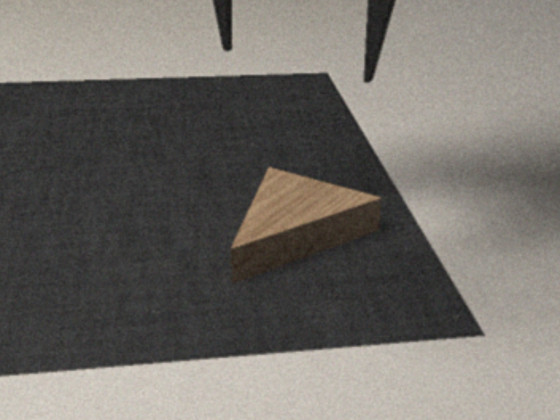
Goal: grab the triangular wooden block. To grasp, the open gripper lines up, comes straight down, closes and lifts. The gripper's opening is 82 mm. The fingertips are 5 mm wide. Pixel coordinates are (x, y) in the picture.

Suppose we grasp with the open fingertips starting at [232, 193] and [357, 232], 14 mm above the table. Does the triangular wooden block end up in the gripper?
Yes.
